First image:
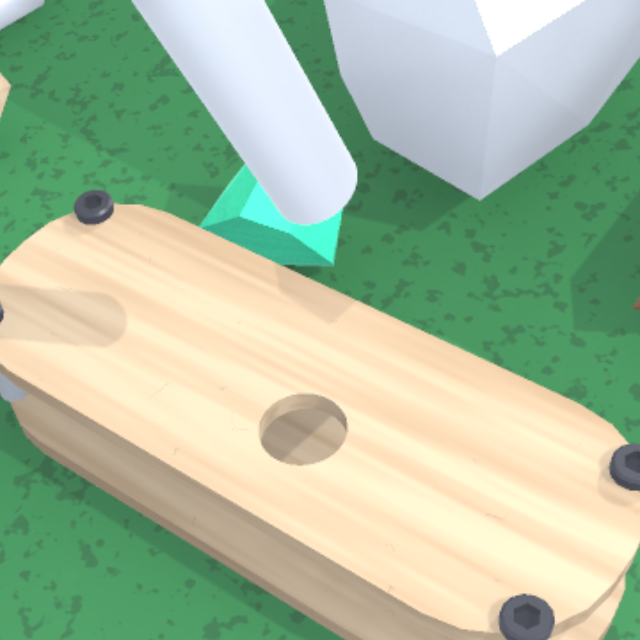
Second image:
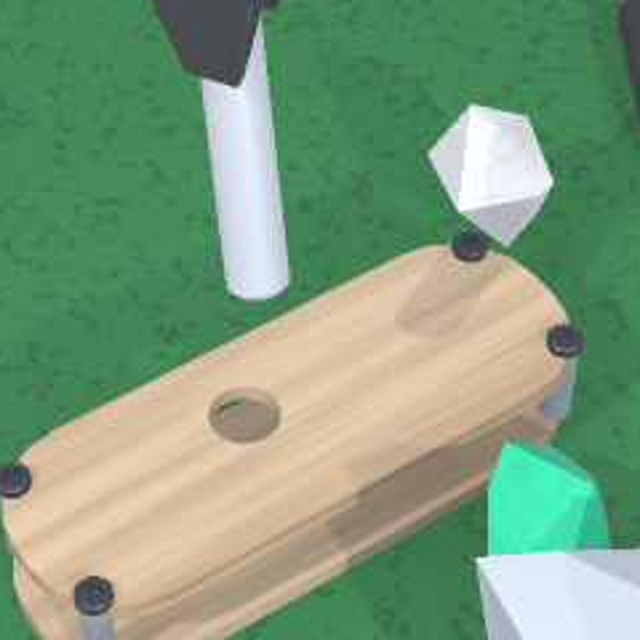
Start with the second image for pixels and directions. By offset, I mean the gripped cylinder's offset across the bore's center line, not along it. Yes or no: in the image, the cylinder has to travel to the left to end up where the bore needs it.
Yes
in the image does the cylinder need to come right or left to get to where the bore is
left
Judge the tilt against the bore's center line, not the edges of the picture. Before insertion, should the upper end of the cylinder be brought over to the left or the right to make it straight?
right
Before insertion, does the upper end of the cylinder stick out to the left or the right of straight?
left
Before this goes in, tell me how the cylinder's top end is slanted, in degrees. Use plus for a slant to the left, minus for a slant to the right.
+5°
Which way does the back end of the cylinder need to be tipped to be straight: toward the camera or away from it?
The back end needs to be tipped toward the camera.
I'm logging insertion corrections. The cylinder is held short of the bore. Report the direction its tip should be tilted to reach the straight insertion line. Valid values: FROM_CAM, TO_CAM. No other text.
FROM_CAM
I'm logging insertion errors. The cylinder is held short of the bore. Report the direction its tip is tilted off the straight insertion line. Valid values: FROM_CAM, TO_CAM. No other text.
TO_CAM
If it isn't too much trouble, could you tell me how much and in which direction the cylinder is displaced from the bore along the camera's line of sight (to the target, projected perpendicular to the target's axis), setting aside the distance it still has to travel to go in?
5.4 mm toward the camera
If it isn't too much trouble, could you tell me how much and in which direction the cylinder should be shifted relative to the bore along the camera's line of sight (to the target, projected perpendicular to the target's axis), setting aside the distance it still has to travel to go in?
5.4 mm away from the camera
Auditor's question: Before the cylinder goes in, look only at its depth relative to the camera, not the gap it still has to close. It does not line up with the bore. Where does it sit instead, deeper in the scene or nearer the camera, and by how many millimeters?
Nearer the camera, 5.4 mm
